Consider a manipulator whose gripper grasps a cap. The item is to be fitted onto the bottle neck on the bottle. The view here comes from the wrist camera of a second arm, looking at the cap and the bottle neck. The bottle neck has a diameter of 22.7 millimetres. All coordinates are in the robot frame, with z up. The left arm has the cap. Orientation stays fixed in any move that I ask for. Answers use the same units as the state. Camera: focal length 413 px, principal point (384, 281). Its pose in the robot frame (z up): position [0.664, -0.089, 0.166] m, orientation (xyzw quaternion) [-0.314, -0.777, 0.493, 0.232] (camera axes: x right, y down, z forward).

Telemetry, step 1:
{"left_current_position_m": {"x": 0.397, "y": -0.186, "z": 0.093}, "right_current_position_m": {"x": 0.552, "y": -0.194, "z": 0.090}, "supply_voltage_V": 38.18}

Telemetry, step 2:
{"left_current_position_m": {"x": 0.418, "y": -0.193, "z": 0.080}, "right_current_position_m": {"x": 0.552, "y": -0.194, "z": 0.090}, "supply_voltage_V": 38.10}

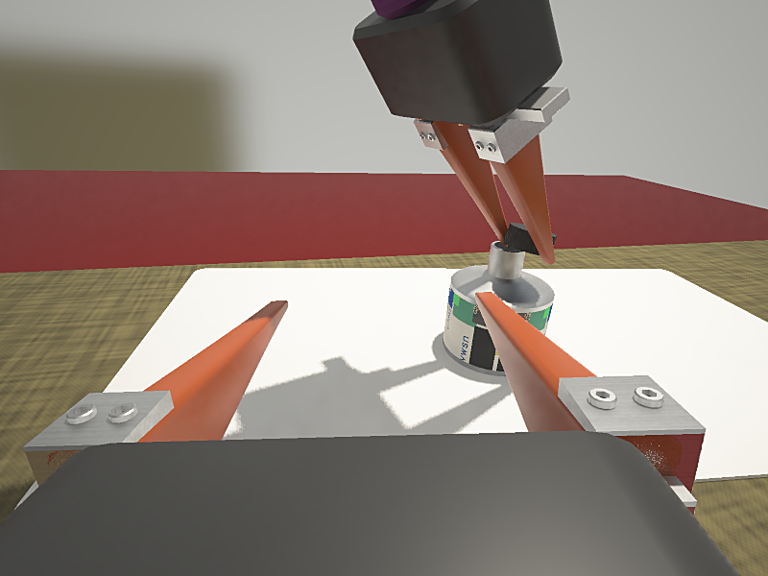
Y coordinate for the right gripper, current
-0.194 m

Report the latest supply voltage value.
38.10 V

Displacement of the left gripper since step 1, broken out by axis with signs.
{"x": 0.021, "y": -0.007, "z": -0.013}

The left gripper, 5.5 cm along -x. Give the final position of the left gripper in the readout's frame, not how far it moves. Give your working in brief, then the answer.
Now at {"x": 0.418, "y": -0.193, "z": 0.080}
Move by {"x": -0.055, "y": 0.000, "z": 0.000}
x: 0.418 - 0.055 = 0.363
y: -0.193 + 0.000 = -0.193
z: 0.080 + 0.000 = 0.080
Answer: {"x": 0.363, "y": -0.193, "z": 0.080}
